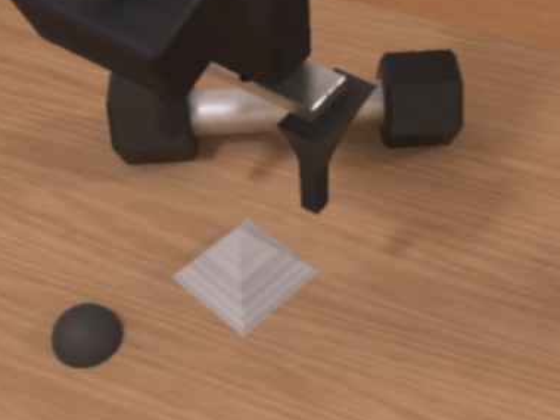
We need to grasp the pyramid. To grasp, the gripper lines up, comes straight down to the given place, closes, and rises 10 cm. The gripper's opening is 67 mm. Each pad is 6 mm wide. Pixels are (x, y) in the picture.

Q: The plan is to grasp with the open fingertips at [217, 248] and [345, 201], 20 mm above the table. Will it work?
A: No
